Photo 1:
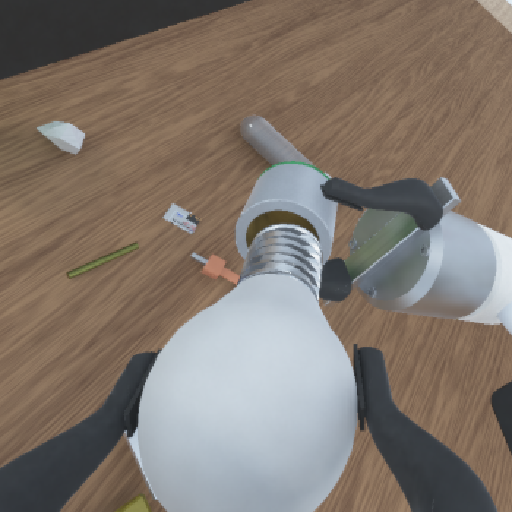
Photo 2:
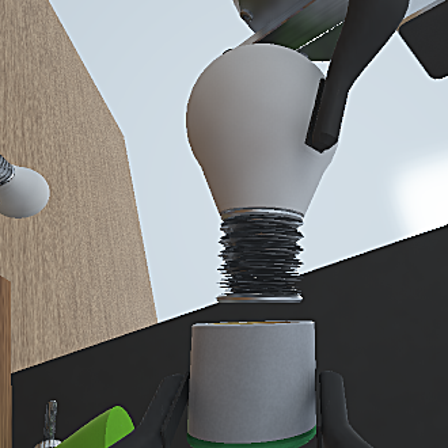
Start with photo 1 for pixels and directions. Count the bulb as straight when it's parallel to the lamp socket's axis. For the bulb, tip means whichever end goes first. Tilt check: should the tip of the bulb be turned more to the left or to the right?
right
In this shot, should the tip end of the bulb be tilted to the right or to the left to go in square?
It should be tilted to the right.
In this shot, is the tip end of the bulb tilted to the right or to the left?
It's tilted to the left.
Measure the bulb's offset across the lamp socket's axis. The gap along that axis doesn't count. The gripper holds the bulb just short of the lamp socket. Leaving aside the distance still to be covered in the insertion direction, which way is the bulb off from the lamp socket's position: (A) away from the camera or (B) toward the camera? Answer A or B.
B
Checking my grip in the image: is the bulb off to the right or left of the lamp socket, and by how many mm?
Right, 3 mm
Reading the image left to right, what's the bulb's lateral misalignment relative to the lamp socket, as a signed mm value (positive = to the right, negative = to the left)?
+3 mm
